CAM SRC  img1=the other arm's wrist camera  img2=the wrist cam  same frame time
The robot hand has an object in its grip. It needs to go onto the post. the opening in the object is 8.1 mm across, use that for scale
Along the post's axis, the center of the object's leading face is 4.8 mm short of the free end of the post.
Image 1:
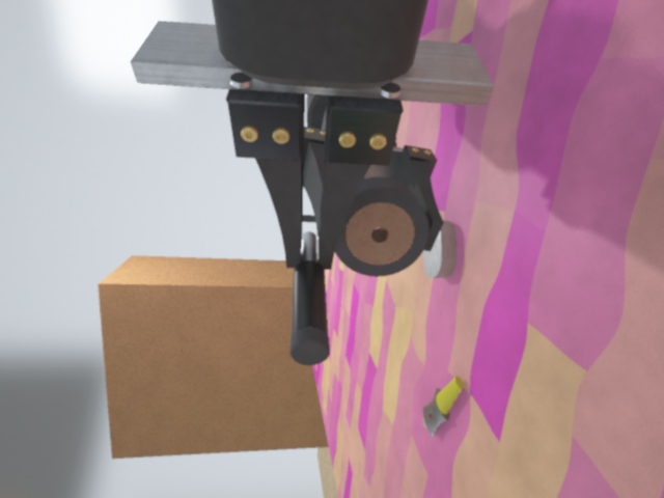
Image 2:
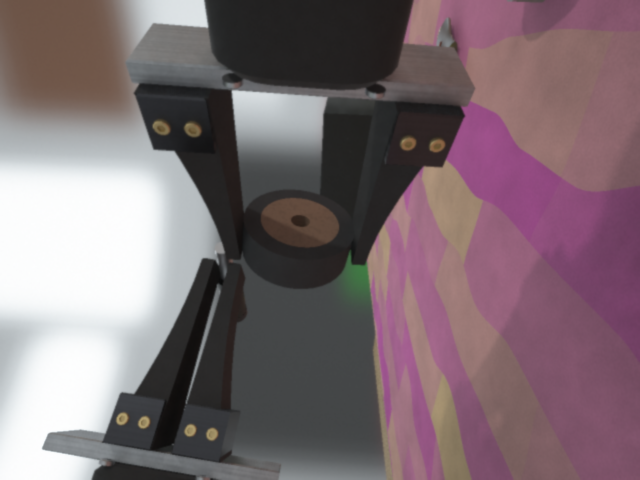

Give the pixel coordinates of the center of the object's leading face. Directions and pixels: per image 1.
(379, 235)
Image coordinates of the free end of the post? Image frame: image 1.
(308, 237)
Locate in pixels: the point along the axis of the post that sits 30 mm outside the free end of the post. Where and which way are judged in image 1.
(308, 203)
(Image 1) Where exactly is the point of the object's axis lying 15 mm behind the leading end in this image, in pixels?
(376, 223)
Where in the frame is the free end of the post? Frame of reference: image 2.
(222, 247)
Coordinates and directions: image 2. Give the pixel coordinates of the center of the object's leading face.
(295, 250)
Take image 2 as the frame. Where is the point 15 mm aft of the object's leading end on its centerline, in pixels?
(299, 224)
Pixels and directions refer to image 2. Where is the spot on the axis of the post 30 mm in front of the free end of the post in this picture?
(212, 201)
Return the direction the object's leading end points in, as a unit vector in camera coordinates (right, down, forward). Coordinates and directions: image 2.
[-0.17, 0.75, 0.64]
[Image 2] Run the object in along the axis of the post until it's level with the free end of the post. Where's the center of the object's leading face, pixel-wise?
(295, 257)
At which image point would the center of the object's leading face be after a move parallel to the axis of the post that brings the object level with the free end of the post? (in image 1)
(381, 241)
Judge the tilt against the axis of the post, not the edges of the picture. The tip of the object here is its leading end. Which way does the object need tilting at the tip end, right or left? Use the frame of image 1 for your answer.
Right
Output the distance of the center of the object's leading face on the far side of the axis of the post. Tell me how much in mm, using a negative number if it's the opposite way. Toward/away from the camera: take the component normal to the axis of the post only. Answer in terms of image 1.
+7.7
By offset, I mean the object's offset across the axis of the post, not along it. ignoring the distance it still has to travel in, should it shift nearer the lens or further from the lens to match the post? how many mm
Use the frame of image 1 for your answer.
nearer the lens, 7.7 mm
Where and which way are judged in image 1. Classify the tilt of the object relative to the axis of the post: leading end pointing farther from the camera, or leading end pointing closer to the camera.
Closer
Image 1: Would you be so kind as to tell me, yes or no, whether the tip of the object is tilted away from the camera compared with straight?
No
